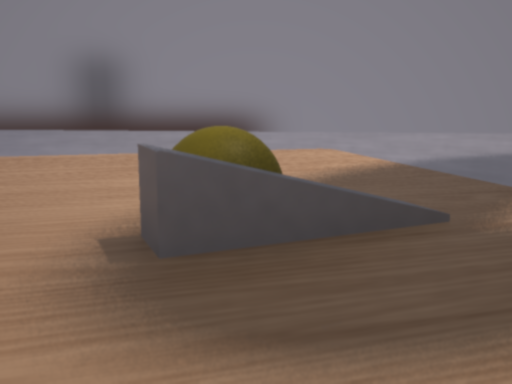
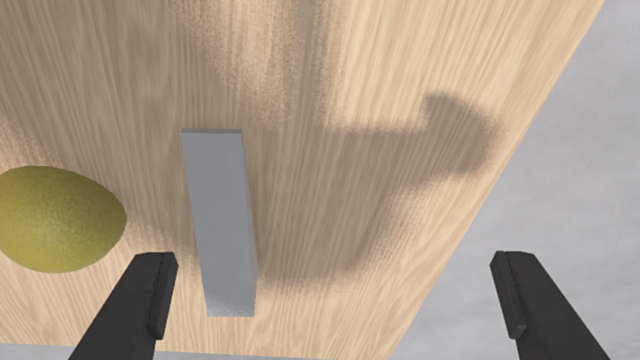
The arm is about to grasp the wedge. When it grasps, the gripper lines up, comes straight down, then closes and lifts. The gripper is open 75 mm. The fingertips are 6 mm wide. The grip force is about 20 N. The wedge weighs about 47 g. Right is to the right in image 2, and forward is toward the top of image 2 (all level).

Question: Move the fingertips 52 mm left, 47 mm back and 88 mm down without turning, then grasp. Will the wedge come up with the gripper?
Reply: No

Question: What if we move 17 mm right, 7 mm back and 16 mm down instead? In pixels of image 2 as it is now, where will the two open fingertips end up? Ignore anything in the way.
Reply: (257, 220) and (534, 220)

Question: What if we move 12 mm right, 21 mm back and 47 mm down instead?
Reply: (252, 173) and (478, 173)

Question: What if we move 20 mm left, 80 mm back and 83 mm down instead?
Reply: (204, 203) and (364, 203)

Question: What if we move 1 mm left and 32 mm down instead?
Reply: (195, 160) and (461, 161)
